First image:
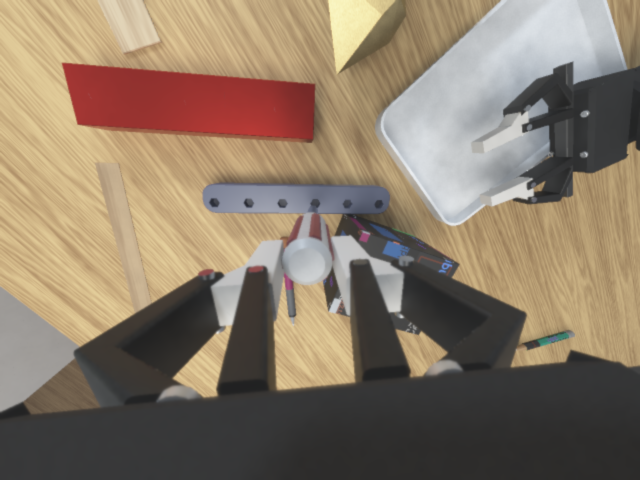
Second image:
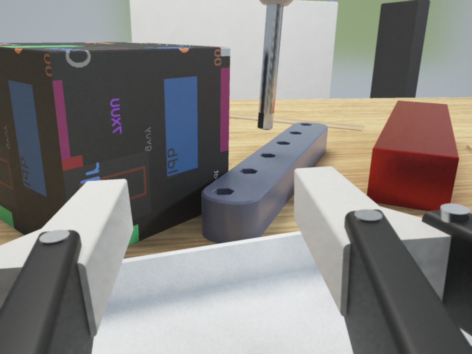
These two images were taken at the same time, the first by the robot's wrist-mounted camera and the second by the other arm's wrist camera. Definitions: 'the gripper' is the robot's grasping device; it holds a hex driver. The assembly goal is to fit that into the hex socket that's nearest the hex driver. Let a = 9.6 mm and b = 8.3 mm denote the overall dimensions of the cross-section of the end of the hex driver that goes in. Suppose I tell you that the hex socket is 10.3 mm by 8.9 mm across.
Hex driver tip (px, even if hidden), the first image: (313, 209)
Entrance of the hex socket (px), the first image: (315, 203)
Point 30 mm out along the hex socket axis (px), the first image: (317, 209)
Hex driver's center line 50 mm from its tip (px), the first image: (311, 220)
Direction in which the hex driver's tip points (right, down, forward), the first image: [-0.01, -0.29, 0.96]
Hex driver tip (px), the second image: (264, 128)
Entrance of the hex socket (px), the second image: (267, 155)
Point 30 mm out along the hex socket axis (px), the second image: (269, 106)
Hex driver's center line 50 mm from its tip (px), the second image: (272, 43)
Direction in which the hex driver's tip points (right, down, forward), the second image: [-0.06, 0.96, 0.27]
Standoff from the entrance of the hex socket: 15.5 mm
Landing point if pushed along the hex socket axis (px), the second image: (263, 153)
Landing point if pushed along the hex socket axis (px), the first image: (312, 207)

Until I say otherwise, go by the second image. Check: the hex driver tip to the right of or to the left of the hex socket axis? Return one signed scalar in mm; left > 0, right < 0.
2.4

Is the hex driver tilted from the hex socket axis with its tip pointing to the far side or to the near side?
Near side

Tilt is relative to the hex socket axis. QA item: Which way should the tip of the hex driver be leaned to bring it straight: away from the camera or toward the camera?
The tip should be leaned 3° away from the camera.

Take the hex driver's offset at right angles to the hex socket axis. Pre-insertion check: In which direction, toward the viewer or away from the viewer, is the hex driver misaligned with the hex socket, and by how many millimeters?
Away from the viewer, 4.0 mm

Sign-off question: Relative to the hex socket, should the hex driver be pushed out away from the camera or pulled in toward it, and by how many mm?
In toward the camera, 4.0 mm

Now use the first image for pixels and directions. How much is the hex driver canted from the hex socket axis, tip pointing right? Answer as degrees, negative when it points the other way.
4

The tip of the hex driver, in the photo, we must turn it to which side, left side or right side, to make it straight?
left
